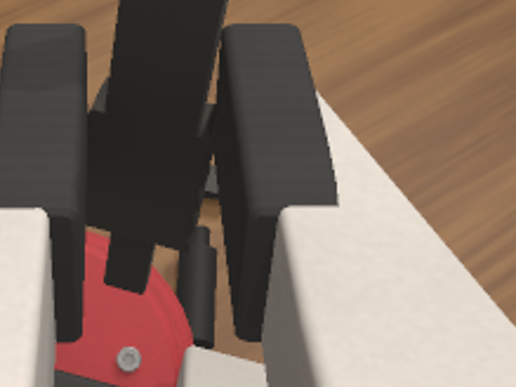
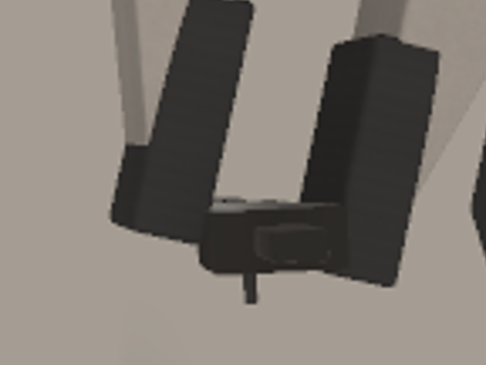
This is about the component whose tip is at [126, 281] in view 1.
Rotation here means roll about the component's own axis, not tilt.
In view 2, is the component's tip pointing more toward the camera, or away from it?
toward
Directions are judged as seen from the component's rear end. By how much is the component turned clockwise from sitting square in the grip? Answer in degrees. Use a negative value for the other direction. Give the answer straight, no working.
+15
